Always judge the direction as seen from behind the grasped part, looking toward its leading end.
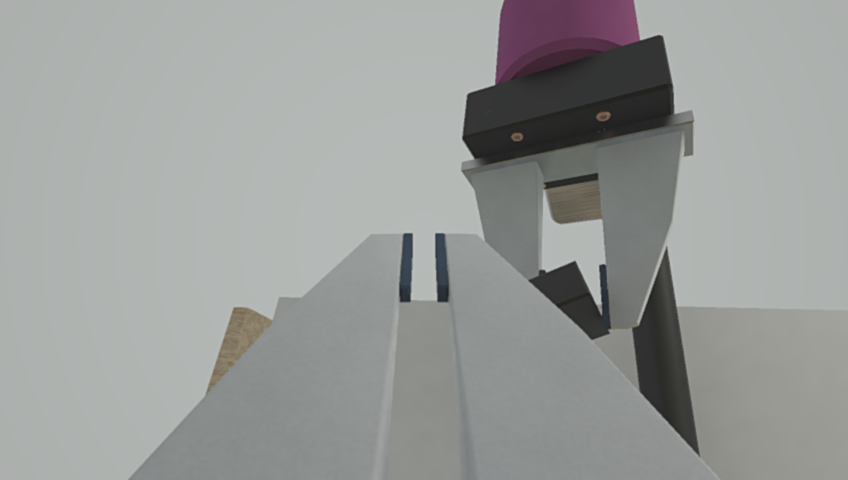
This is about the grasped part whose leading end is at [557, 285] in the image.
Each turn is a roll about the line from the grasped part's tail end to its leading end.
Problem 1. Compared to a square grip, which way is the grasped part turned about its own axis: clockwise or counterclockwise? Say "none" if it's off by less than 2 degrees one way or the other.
clockwise
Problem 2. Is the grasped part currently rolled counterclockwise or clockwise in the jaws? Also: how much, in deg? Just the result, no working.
19.9 degrees clockwise
